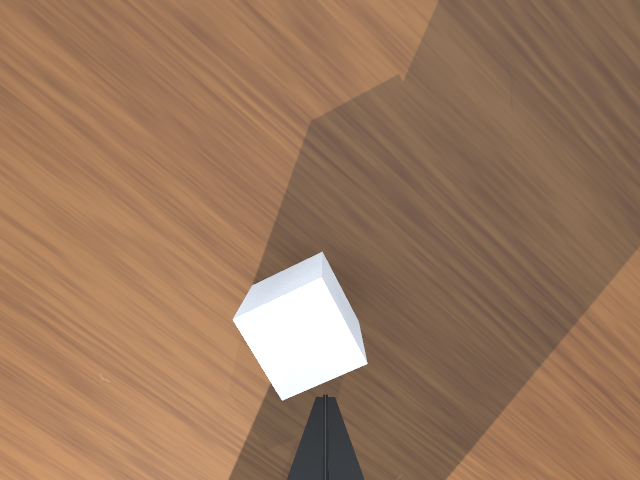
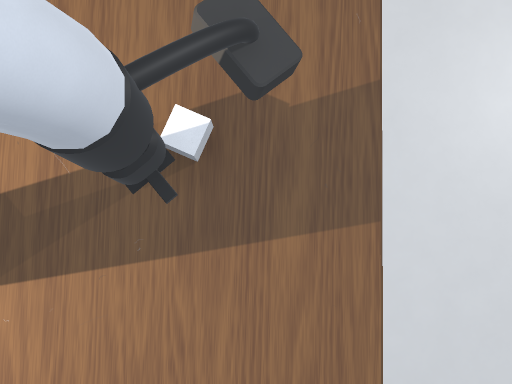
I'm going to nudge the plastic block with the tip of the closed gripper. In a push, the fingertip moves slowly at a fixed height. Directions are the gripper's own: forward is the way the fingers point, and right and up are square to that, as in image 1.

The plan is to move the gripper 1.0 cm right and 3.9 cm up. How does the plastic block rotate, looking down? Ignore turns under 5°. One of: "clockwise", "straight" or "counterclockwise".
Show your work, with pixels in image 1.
The push goes from (325, 407) to (353, 312).
In image 1, it goes mostly up.
The center of mass is at (303, 320).
The push's line passes right of the center of mass.
Pushing up, right of the center of mass, turns it counterclockwise.
Answer: counterclockwise

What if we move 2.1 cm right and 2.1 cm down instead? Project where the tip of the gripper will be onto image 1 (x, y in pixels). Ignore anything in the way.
(378, 453)

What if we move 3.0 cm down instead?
(325, 471)
